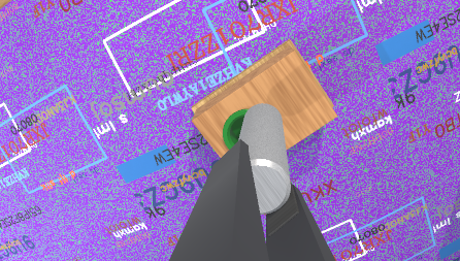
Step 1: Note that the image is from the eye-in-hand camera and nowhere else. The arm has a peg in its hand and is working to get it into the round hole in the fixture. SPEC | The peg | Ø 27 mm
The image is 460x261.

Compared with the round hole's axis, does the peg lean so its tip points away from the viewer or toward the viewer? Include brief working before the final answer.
If it were straight, the peg would be seen about 20° from end-on
It's seen about 16° from end-on
Its rear end leans 20 - 16 = 4° toward the viewer, so its tip points away from the viewer
=> Away

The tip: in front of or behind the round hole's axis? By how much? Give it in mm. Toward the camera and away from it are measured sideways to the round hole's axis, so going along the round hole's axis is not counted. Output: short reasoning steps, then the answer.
Tip at (263, 121), round hole at (248, 134)
Gap along the axis ≈ 9.1 mm
Pushed straight in, it lands at (262, 117)
Its miss has a component of 15.8 px toward the viewer
Scale that way ≈ 1.29 px/mm
Offset = 15.8 / 1.29 = 12.2 mm
=> In front, 12.2 mm

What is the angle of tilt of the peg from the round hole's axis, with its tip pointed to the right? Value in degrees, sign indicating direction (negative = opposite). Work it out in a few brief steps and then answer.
Tip at (263, 121)
50 mm back along its center line: (261, 145)
If it were straight, that would be at (267, 150)
The difference has a component of 5.2 px to the left
At about 1.76 px/mm, that's 5.2 / 1.76 = 3.0 mm
Its rear end leans asin(3.0 / 50) = 3° that way, so its tip points to the right
=> 3

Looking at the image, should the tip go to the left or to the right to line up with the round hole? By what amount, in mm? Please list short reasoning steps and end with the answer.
Tip at (263, 121), round hole at (248, 134)
Gap along the axis ≈ 9.1 mm
Pushed straight in, it lands at (262, 117)
Its miss has a component of 15.4 px to the right
Scale that way ≈ 1.37 px/mm
Offset = 15.4 / 1.37 = 11.2 mm
=> Left, 11.2 mm

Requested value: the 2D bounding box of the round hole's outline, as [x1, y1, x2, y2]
[229, 116, 266, 151]

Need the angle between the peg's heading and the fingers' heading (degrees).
5°

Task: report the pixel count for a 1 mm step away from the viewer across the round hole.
1.3
